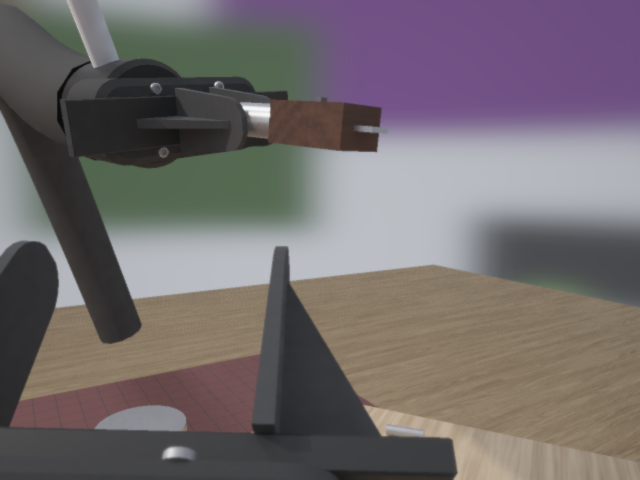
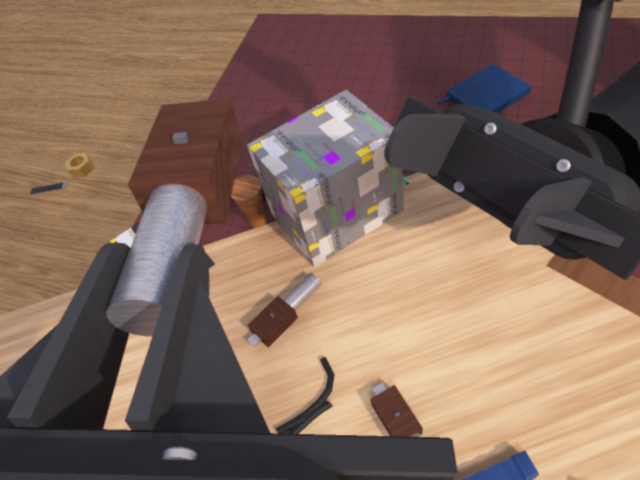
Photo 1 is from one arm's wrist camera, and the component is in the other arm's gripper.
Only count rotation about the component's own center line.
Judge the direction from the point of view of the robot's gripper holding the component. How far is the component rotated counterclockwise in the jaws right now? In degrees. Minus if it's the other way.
+8
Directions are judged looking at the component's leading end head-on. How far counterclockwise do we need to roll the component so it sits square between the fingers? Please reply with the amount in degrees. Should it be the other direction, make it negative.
+8
